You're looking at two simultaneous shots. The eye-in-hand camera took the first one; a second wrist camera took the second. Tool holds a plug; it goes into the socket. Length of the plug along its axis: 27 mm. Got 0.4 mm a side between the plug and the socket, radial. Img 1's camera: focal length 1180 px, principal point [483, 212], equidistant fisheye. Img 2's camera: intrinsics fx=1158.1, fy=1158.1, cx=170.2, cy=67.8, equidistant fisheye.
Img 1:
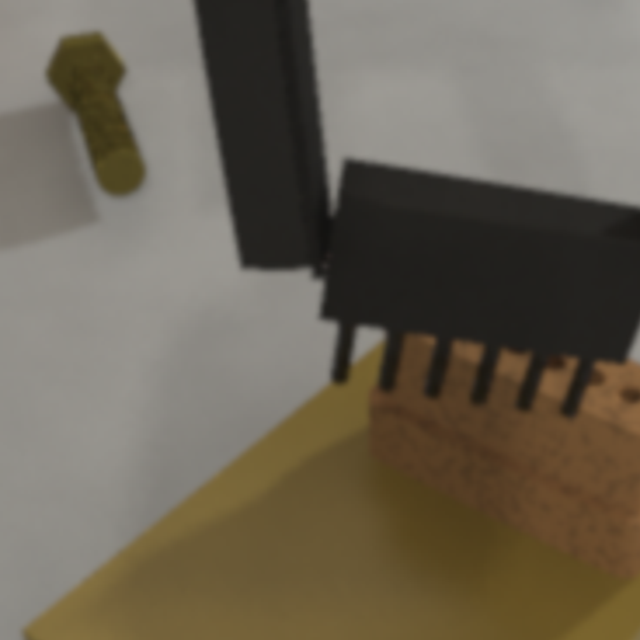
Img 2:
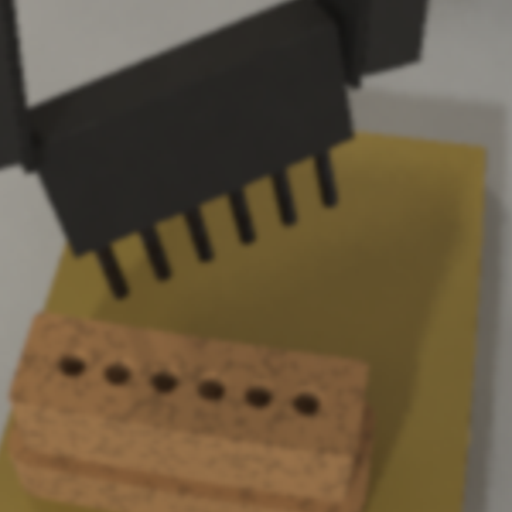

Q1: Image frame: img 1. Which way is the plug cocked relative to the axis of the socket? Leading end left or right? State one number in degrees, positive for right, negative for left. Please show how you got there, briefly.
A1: Leading end at [455, 395]
20 mm back along its center line: [491, 259]
If it were straight, that would be at [464, 240]
The difference has a component of 29.5 px right
At about 10.18 px/mm, that's 29.5 / 10.18 = 2.9 mm
Its upper end leans asin(2.9 / 20) = 8° that way, so its leading end points left
Answer: -8
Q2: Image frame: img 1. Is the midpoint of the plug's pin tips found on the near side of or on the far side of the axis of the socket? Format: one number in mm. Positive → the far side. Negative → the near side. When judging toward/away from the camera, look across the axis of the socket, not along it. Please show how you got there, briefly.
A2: Img 1: leading end at [455, 395], socket at [535, 353]
Img 2: leading end at [227, 247], socket at [188, 383]
Let g be the gap along the axis, d the offset away from img 1's camera, and s the offset to the right in img 1
s ≈ -8.7 mm
In img 1 it looks -5.5 mm out along the axis: 0.79 g + 0.61 d + 0.02 s = -5.5
In img 2 it looks 14.7 mm out along the axis: 0.48 g - 0.85 d - 0.21 s = 14.7
Solving: g = 3.4 mm, d = -13.2 mm
Answer: -13.2
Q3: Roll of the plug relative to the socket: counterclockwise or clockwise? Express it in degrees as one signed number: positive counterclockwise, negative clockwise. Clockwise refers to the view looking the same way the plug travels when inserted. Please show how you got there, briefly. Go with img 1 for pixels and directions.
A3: Across its leading end, its midline runs from [332, 377] to [574, 412]
Matched to the socket, that would run from [358, 333] to [558, 460]
So it's rolled about 33° counterclockwise
Answer: 33
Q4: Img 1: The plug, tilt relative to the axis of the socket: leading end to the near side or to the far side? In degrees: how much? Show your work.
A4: Leading end at [455, 395]
20 mm back along its center line: [491, 259]
If it were straight, that would be at [464, 240]
The difference has a component of 13.3 px to the near side
At about 5.52 px/mm, that's 13.3 / 5.52 = 2.4 mm
Its upper end leans asin(2.4 / 20) = 7° that way, so its leading end points to the far side
Answer: 7° to the far side
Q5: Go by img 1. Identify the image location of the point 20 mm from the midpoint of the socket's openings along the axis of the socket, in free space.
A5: [550, 209]
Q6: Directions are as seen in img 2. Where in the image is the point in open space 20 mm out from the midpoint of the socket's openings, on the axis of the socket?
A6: [180, 279]
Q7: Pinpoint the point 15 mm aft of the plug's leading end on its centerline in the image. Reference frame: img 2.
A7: [199, 155]
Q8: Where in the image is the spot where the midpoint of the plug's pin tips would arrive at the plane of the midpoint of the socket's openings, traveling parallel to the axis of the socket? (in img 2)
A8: [227, 264]
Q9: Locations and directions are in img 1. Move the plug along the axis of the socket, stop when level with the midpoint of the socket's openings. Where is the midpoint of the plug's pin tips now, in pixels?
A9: [453, 419]
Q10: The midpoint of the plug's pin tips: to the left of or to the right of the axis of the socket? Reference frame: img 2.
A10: Right
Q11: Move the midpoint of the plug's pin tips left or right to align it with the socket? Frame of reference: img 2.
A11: Left
